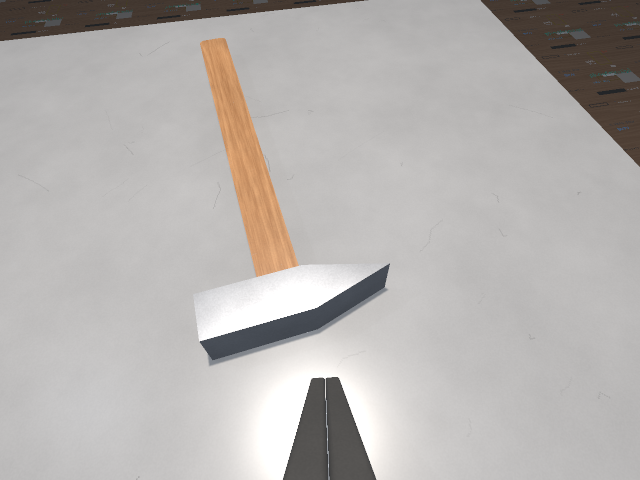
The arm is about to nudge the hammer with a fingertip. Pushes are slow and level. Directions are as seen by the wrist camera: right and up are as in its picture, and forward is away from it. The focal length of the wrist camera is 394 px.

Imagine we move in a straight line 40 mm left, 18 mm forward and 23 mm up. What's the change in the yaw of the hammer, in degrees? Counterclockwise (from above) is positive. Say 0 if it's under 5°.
-12

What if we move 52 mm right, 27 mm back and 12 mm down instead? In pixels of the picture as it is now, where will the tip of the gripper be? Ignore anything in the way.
(484, 453)

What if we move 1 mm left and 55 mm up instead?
(322, 247)
